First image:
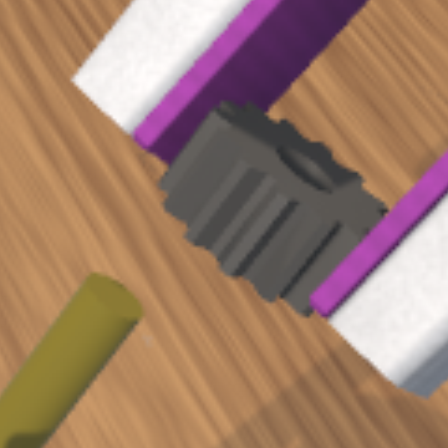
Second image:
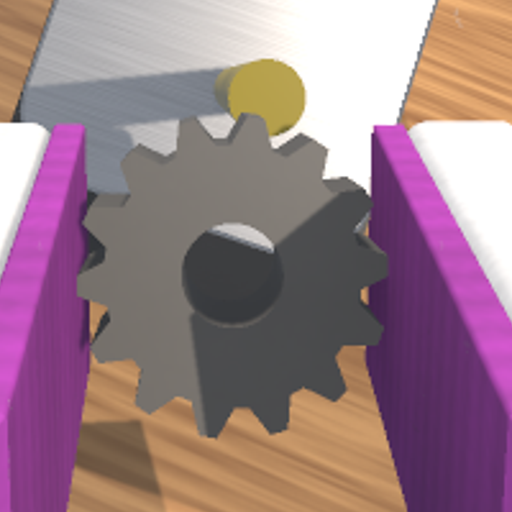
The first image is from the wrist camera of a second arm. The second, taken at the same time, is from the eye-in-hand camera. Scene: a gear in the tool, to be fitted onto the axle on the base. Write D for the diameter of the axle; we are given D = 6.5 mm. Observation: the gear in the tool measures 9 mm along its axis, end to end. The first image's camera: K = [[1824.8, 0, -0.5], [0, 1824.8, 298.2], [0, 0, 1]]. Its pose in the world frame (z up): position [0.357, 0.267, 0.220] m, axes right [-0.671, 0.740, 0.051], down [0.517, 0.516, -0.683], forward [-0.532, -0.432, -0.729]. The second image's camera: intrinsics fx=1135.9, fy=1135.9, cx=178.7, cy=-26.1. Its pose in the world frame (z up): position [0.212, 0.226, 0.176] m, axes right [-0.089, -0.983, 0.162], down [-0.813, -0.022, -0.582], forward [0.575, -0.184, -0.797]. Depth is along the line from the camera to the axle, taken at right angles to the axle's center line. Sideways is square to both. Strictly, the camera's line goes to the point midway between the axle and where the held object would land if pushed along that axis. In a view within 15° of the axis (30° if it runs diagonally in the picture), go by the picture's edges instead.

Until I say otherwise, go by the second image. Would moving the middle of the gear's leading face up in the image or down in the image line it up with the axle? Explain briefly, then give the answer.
Leading end at [228, 253], axle at [267, 97]
Gap along the axis ≈ 8.7 mm
Pushed straight on, it lands at [224, 237]
Its miss has a component of 139.9 px down in the image
Scale that way ≈ 12.16 px/mm
Offset = 139.9 / 12.16 = 11.5 mm
Answer: up
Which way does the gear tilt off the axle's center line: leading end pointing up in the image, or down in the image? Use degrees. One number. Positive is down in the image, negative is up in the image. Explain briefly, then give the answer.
Leading end at [228, 253]
10 mm back along its center line: [232, 277]
If it were straight, that would be at [232, 277]
The difference has a component of 0.4 px down in the image
At about 15.37 px/mm, that's 0.4 / 15.37 = 0.0 mm
Its rear end leans asin(0.0 / 10) = 0° that way
Answer: 0
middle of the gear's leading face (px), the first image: [248, 243]
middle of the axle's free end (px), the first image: [115, 296]
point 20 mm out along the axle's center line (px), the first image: [238, 131]
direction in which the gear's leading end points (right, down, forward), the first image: [-0.52, 0.73, 0.43]
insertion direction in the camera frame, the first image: [-0.52, 0.73, 0.43]
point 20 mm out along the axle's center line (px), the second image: [287, 103]
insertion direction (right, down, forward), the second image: [0.01, 0.09, 1.00]
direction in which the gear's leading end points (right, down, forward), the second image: [0.01, 0.09, 1.00]
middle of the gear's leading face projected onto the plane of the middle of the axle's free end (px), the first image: [197, 308]
